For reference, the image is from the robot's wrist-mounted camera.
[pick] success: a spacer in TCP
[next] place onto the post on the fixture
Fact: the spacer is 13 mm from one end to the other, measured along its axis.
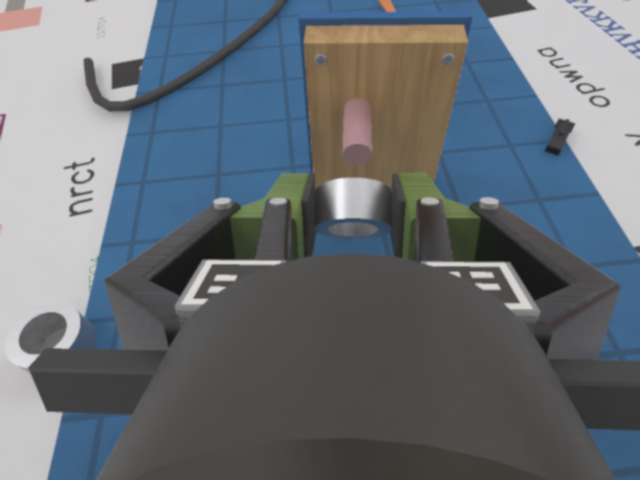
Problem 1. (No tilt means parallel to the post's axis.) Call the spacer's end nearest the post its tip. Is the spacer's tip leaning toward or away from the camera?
It's leaning toward the camera.
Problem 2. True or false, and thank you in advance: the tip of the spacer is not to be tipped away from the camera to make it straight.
False
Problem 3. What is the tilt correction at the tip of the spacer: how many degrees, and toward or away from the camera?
21.2° away from the camera
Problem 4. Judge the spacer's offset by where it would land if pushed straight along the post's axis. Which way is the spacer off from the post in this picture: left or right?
left
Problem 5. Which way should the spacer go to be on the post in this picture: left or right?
right
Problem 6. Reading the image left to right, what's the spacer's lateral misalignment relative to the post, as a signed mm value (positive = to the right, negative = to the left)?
-1.3 mm
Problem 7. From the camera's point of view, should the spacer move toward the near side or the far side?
Toward the near side.
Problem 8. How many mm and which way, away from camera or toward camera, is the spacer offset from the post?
6.3 mm away from the camera.
